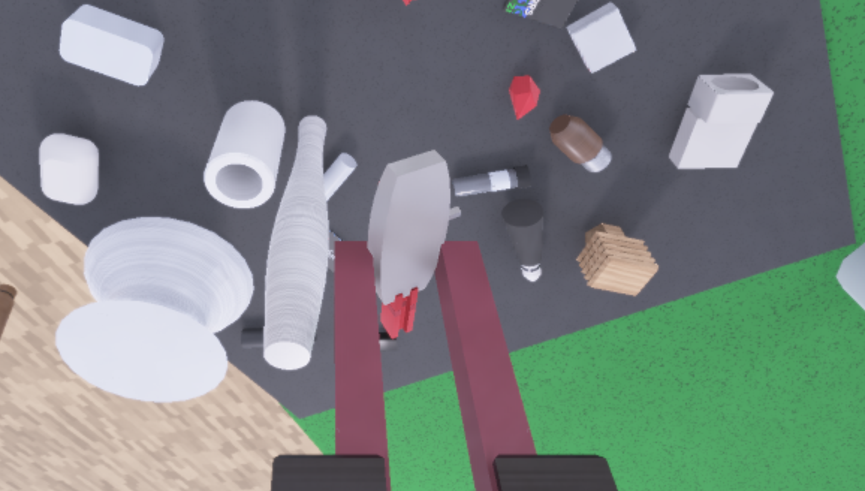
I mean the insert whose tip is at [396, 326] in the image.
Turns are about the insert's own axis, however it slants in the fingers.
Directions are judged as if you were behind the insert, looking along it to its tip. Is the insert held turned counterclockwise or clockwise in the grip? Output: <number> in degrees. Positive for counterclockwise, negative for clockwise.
25
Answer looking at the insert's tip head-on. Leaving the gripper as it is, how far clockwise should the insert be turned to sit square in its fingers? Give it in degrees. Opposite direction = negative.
-25
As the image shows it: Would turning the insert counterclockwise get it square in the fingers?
no
